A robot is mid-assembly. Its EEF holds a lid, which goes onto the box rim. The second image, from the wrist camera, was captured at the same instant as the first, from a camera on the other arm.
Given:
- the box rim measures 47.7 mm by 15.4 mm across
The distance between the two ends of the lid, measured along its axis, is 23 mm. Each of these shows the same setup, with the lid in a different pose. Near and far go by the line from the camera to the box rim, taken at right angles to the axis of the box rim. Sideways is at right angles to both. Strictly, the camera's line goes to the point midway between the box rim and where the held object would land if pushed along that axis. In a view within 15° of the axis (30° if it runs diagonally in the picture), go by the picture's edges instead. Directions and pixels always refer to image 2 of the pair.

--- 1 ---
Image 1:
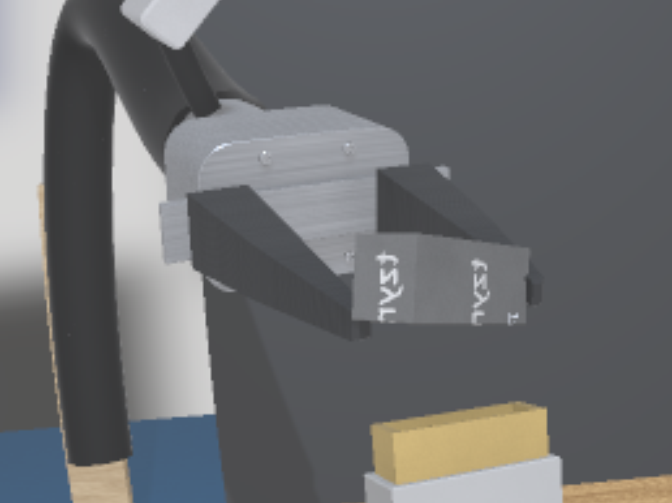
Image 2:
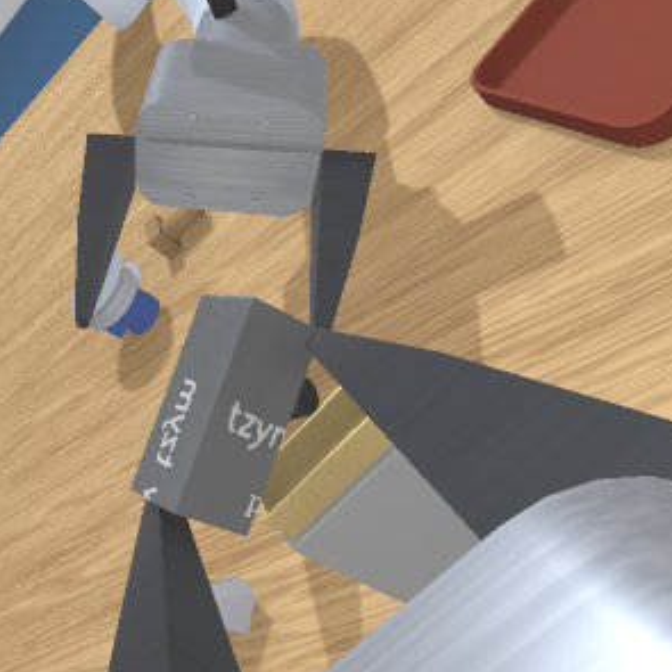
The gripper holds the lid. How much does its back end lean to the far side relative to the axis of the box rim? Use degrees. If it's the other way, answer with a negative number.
2
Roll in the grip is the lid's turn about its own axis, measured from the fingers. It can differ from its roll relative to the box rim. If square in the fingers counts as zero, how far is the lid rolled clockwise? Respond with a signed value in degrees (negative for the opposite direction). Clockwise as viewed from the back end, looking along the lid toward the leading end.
-25
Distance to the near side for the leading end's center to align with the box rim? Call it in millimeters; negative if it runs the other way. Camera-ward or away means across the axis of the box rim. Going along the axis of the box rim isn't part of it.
-6.2
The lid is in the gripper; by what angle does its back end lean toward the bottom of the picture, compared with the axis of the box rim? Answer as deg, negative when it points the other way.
7
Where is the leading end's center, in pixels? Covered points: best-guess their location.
(257, 425)
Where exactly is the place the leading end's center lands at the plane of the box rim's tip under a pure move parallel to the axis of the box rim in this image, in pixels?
(319, 461)
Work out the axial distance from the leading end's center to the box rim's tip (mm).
26.2

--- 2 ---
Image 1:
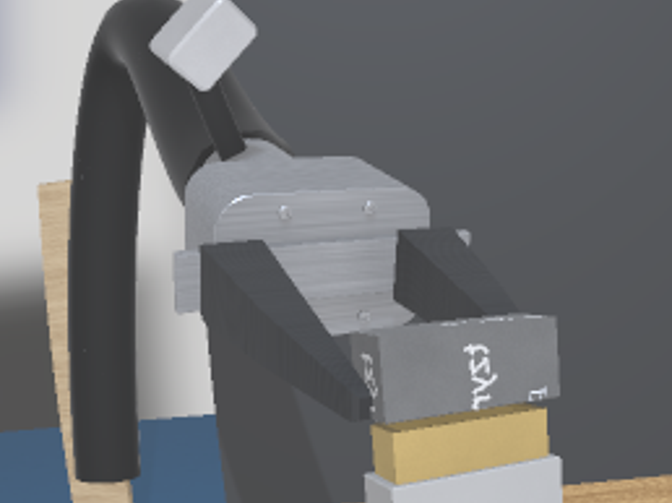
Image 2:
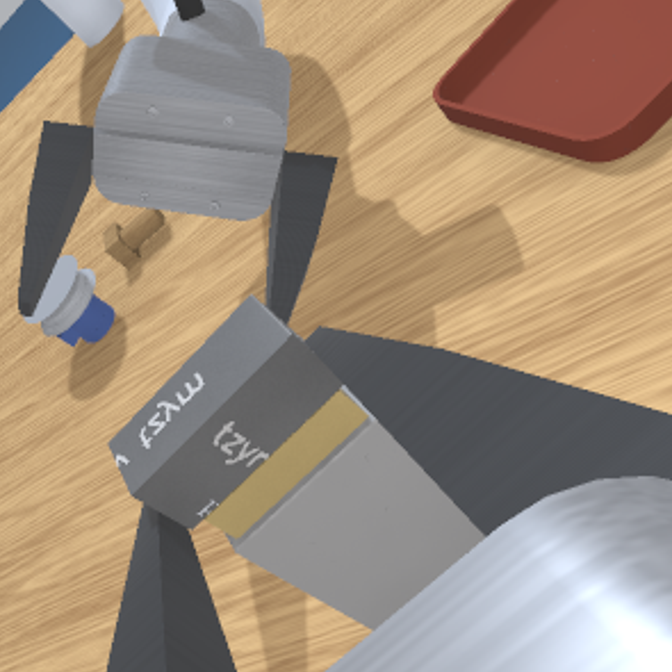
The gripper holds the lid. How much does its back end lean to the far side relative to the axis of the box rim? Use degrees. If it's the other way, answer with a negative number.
0
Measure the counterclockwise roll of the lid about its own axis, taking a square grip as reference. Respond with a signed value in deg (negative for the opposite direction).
0
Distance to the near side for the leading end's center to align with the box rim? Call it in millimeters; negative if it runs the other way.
0.0
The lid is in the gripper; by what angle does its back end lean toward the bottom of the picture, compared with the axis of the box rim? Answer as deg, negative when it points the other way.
0
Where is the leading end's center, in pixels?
(248, 434)
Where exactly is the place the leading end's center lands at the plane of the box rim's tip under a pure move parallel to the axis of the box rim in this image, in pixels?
(256, 439)
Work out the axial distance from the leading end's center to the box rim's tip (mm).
3.2

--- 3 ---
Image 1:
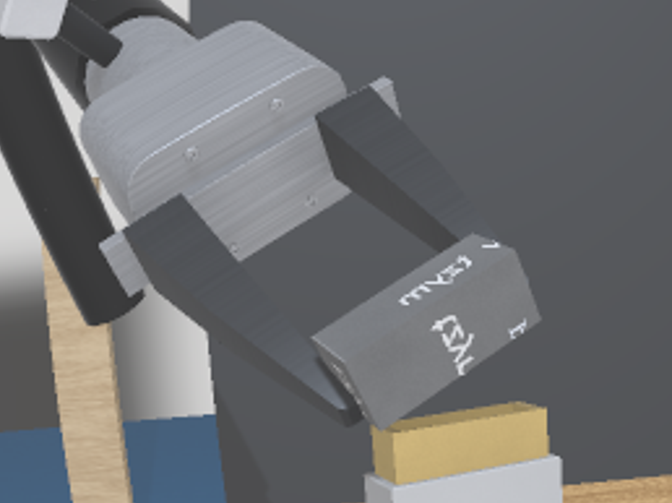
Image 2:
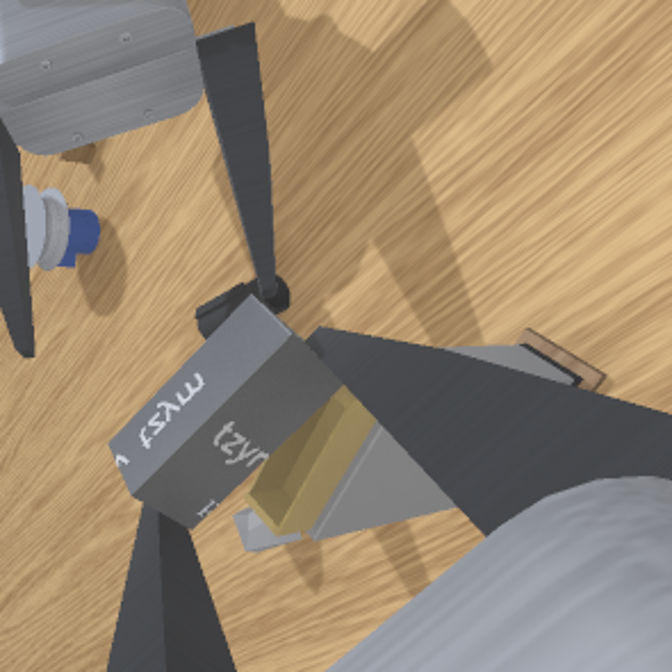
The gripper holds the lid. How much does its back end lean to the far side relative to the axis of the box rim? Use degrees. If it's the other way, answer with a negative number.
-10
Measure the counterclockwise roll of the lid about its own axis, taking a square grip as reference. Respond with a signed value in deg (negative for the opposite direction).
0
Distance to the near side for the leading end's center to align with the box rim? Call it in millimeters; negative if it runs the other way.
-1.3
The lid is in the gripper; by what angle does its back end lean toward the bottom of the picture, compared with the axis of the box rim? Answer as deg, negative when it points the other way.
-29
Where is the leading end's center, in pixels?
(248, 434)
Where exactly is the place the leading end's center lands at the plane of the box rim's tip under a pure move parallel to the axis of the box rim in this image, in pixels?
(293, 429)
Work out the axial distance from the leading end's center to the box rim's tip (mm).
16.4

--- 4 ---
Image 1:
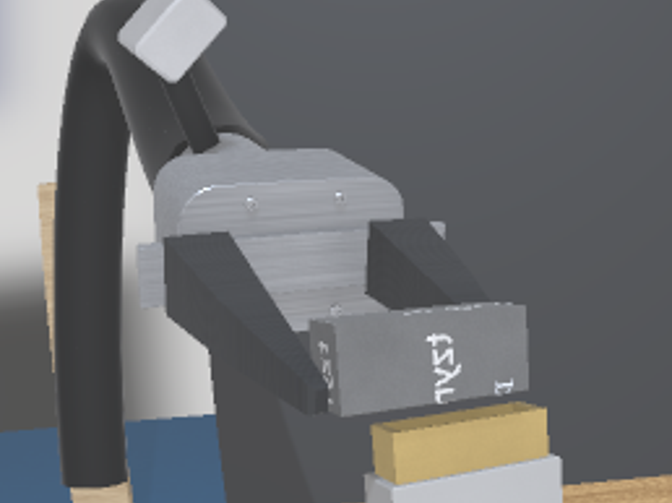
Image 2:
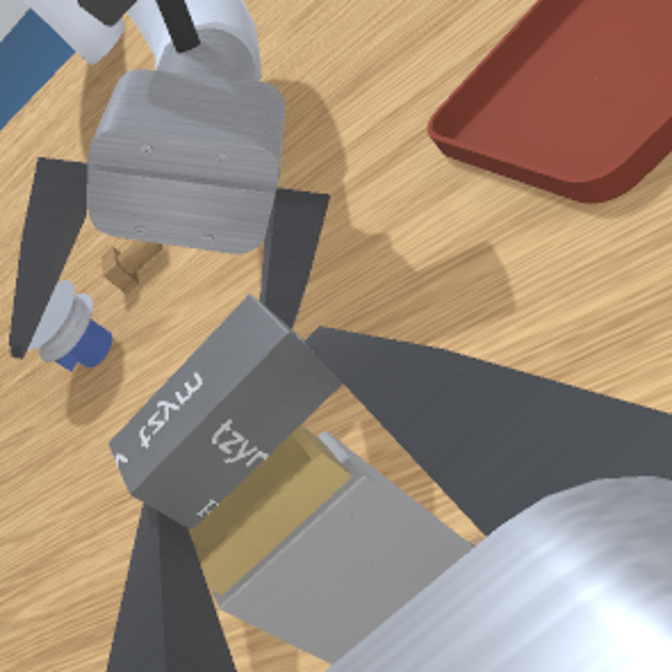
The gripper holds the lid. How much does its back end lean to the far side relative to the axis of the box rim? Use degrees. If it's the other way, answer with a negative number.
1
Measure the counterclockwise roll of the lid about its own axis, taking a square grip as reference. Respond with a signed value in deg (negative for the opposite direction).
0
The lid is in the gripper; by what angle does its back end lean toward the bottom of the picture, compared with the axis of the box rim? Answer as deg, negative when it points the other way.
0
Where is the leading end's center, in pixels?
(249, 434)
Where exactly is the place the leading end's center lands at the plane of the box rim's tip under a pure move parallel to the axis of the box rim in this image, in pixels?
(267, 447)
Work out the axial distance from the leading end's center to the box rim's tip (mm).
7.9
